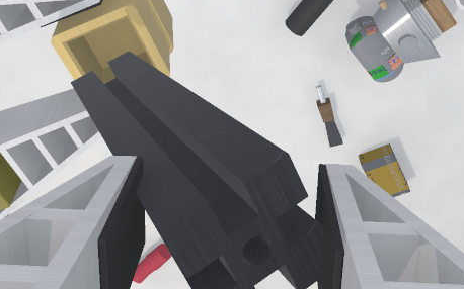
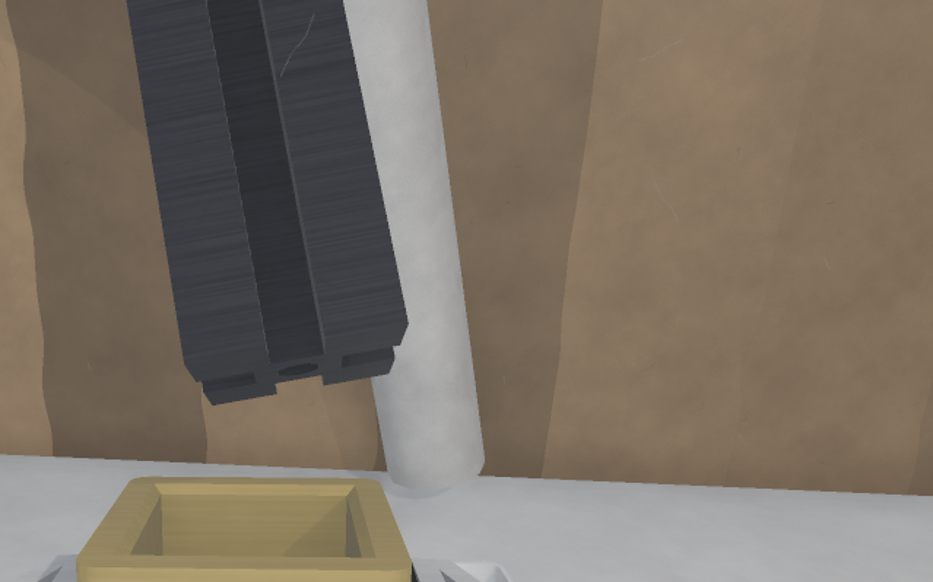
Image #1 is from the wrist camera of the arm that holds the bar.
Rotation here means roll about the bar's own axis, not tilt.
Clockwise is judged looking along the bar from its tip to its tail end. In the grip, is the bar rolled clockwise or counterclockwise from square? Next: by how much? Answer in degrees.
clockwise, 28°
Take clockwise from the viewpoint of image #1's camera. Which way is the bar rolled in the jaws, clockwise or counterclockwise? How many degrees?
counterclockwise, 28°
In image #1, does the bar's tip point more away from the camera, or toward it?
away
